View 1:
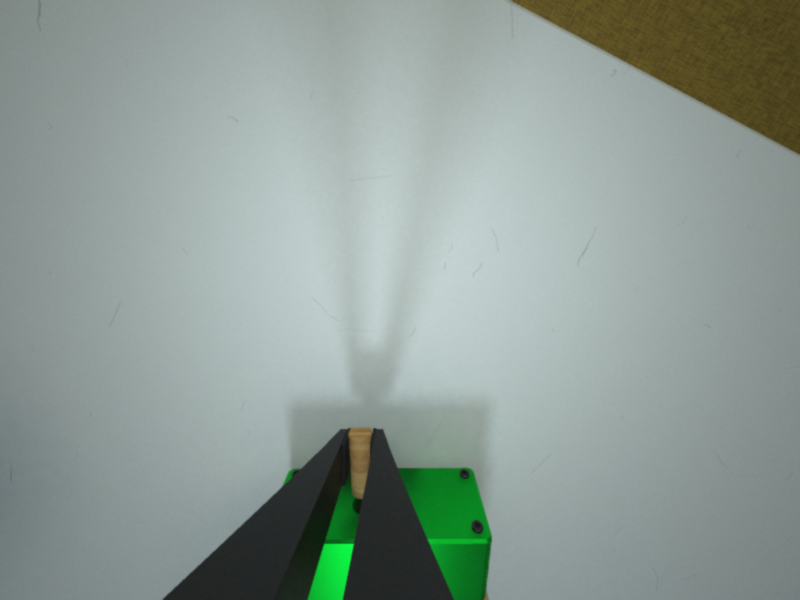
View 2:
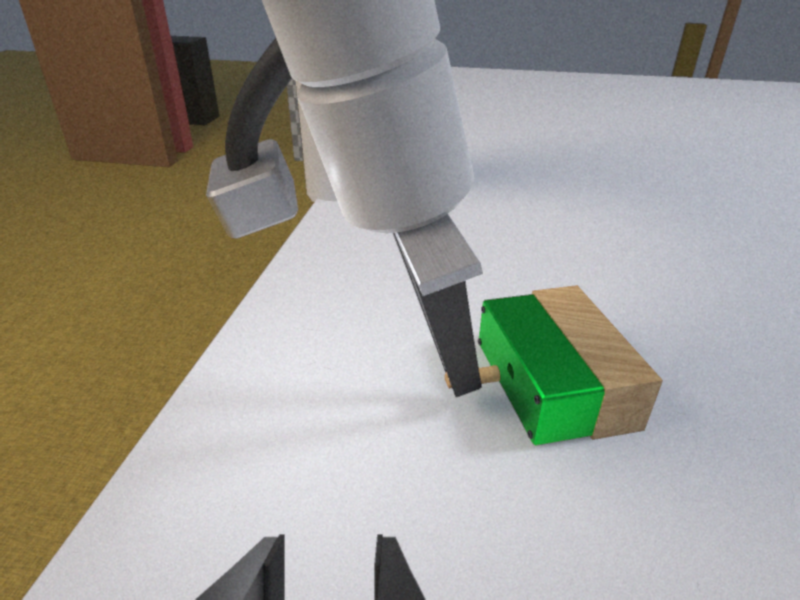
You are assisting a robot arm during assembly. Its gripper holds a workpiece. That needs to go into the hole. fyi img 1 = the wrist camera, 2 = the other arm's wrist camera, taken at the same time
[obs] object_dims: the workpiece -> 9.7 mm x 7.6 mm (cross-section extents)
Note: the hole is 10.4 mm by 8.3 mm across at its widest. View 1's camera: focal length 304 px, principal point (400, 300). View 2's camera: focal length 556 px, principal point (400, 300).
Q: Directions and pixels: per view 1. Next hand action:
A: It's lined up and straight, so push it straight in.
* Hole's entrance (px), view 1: (363, 504)
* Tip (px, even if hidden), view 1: (362, 489)
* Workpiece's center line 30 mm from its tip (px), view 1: (360, 433)
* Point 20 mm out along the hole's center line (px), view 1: (362, 468)
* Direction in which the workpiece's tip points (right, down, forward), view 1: [0.00, 0.96, 0.28]
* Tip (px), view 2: (497, 373)
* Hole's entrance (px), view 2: (510, 371)
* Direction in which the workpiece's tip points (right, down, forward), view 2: [0.98, -0.11, 0.18]
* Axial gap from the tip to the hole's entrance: 8.1 mm
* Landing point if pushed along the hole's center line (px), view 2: (510, 371)
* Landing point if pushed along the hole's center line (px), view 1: (363, 503)
